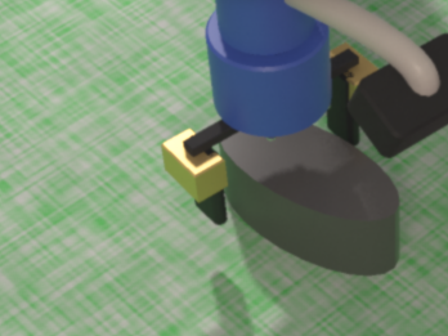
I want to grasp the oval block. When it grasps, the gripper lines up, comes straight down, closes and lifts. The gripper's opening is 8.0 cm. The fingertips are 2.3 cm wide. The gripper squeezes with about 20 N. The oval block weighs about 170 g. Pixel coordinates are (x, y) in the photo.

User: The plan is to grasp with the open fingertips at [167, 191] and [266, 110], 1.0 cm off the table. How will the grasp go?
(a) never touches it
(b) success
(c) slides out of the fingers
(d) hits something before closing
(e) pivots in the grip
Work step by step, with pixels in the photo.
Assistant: Way in: clear.
The fingers overlap it by 3.3 cm from their tips.
They meet a corner or a slope.
That's too steep for friction to hold.
Answer: c
